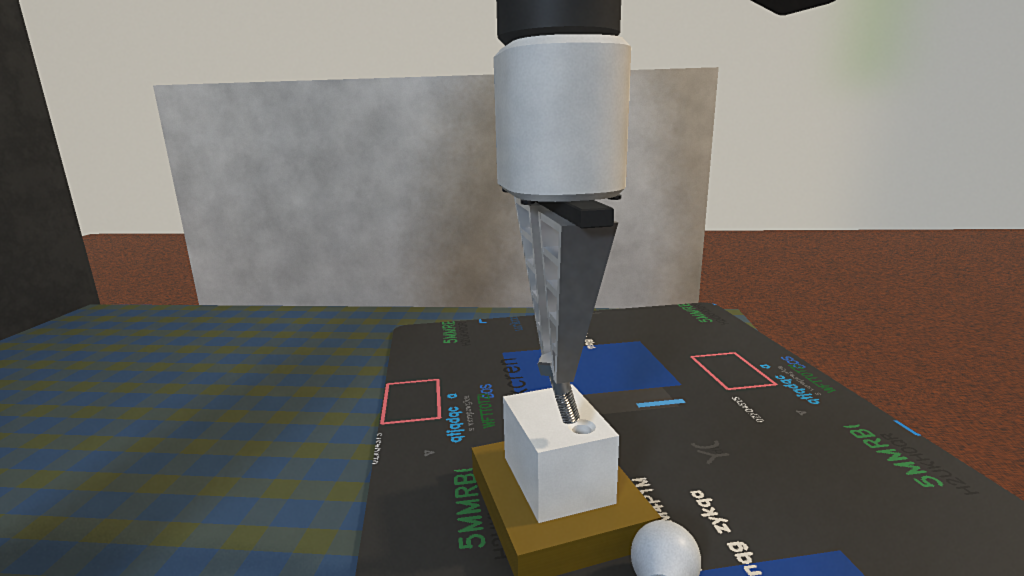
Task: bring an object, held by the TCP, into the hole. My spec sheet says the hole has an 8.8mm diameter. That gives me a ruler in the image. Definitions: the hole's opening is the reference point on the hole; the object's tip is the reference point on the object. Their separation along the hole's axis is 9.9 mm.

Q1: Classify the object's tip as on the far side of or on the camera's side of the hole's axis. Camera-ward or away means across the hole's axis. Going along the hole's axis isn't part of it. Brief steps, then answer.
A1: Leading end at (571, 419), hole at (581, 426)
Gap along the axis ≈ 9.9 mm
Pushed straight in, it lands at (571, 439)
Its miss has a component of 13.5 px towards the camera
Scale that way ≈ 1.25 px/mm
Offset = 13.5 / 1.25 = 10.8 mm
So: camera's side
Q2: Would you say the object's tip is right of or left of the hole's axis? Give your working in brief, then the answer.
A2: Leading end at (571, 419), hole at (581, 426)
Gap along the axis ≈ 9.9 mm
Pushed straight in, it lands at (571, 439)
Its miss has a component of 10.6 px left
Scale that way ≈ 2.26 px/mm
Offset = 10.6 / 2.26 = 4.7 mm
So: left
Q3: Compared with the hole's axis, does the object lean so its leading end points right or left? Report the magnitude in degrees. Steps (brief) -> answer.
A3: Leading end at (571, 419)
10 mm back along its center line: (565, 399)
If it were straight, that would be at (571, 398)
The difference has a component of 6.2 px left
At about 2.36 px/mm, that's 6.2 / 2.36 = 2.6 mm
Its tail end leans asin(2.6 / 10) = 15° that way, so its leading end points right
So: 15° right
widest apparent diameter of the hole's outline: 20 px
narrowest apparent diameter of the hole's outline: 10 px
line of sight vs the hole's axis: 58°
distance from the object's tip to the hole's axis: 11.8 mm
